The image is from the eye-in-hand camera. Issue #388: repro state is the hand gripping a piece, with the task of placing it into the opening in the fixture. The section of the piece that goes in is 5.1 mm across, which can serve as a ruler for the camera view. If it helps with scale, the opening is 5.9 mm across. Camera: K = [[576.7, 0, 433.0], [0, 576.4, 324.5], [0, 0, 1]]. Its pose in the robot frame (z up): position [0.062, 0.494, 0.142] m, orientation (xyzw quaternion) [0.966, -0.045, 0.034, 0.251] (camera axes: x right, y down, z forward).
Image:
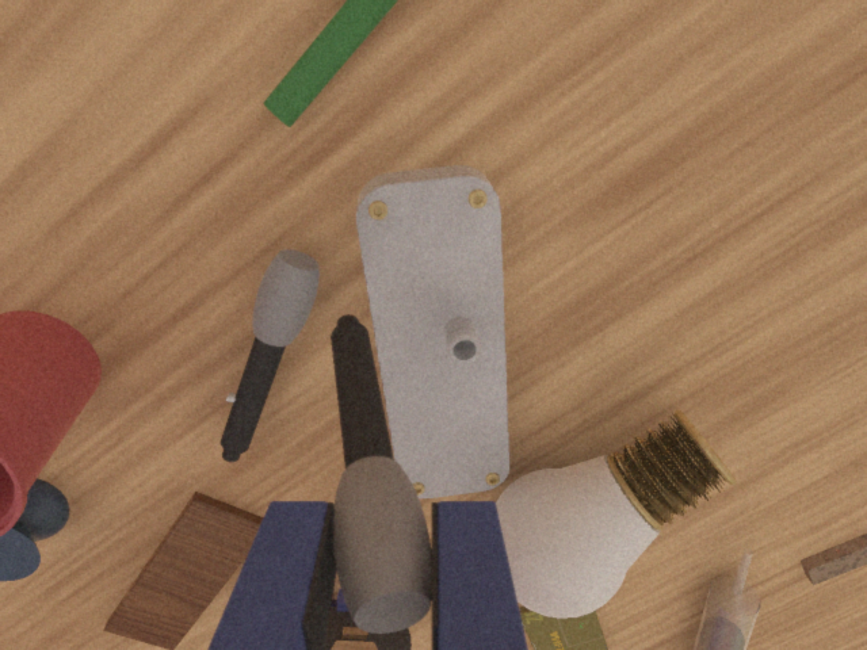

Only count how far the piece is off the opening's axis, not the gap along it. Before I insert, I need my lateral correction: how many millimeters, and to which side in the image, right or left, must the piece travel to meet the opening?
27 mm, right
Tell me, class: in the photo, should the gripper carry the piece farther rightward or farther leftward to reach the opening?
It should carry it farther rightward.
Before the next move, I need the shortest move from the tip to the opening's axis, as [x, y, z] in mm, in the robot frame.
[26.7, -14.1, 0.0]
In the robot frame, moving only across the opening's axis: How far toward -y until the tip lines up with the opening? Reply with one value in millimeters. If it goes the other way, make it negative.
14
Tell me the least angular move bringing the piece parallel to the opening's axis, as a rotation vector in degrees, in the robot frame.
[-8, -6, 0]
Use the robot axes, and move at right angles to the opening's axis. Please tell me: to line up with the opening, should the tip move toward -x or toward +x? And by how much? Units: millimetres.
27 mm +x
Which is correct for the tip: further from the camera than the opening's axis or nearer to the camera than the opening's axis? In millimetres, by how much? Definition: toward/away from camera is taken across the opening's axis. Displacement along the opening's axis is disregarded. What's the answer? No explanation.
14 mm nearer
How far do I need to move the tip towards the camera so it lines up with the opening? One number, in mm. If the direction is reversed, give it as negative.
-14
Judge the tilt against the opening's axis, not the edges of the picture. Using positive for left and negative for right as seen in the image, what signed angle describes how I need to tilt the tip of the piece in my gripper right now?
-6°
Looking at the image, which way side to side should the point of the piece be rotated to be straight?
Right
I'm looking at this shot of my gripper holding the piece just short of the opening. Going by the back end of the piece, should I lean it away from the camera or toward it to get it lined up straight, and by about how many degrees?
Toward the camera, 8°
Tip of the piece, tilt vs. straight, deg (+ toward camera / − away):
8°
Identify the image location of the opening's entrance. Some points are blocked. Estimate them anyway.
(464, 350)
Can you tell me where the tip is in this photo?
(347, 323)
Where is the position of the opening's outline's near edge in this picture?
(464, 340)
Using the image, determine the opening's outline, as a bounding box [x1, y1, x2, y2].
[453, 340, 476, 360]
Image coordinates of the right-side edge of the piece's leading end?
(359, 321)
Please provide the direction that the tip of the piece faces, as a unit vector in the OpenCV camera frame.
[-0.21, -0.58, 0.79]
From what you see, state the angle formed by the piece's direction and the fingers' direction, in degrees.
14
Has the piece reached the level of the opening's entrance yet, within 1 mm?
No
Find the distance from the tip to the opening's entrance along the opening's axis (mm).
6
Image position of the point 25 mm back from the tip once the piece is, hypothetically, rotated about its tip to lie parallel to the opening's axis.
(342, 387)
